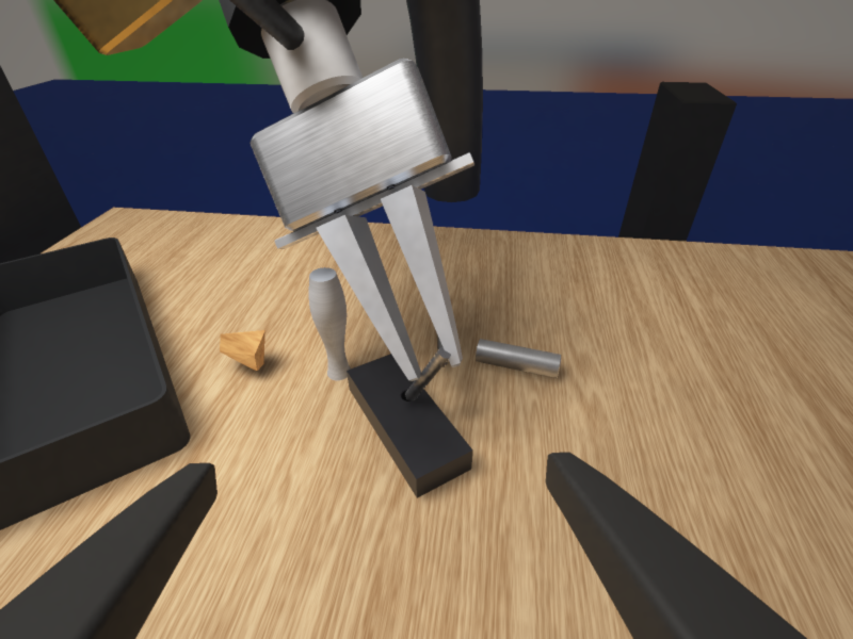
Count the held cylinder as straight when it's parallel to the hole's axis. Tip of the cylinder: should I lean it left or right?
Right.
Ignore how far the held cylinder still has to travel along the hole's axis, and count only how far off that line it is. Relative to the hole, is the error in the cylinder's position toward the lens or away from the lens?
Toward the lens
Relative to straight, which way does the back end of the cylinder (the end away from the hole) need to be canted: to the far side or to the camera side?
Far side
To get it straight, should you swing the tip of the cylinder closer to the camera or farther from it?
closer
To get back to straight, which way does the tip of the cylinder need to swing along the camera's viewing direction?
Toward the camera
